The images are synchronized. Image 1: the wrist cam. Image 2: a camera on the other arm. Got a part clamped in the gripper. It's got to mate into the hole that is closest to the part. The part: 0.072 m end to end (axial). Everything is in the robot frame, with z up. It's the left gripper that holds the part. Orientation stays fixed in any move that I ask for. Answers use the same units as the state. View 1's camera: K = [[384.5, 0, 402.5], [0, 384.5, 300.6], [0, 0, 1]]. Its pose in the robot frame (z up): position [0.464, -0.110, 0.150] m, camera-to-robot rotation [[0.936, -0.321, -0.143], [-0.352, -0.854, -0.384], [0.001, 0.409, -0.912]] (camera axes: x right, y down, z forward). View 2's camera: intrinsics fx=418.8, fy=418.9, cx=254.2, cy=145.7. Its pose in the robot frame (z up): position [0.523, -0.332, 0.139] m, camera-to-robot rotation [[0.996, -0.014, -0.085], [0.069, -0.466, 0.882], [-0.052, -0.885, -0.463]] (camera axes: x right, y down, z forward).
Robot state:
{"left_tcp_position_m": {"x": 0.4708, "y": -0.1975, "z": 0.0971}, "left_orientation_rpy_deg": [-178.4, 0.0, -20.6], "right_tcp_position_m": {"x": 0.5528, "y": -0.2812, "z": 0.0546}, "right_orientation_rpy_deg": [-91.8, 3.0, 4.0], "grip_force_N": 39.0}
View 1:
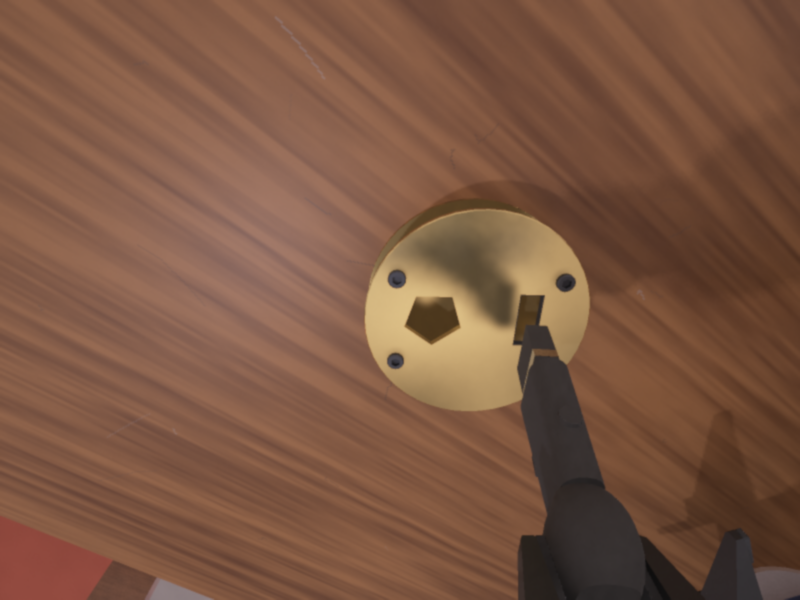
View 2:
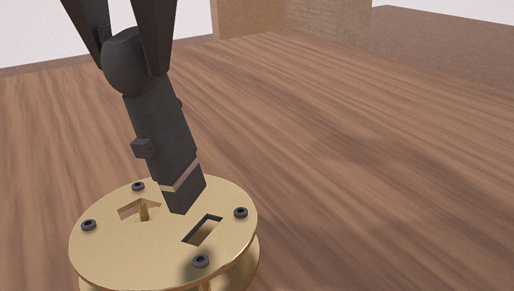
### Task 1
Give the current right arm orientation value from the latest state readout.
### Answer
[-91.8, 3.0, 4.0]
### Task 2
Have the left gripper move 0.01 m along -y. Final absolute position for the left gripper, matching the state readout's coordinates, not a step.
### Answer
{"x": 0.4708, "y": -0.2075, "z": 0.0971}
